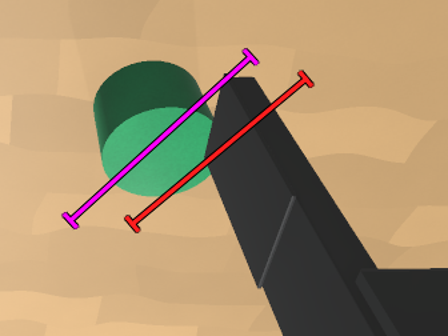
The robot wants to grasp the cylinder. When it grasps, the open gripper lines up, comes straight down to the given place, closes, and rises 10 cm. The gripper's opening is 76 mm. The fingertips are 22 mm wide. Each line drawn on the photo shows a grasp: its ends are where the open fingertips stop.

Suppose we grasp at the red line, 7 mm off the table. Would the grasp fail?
Yes.
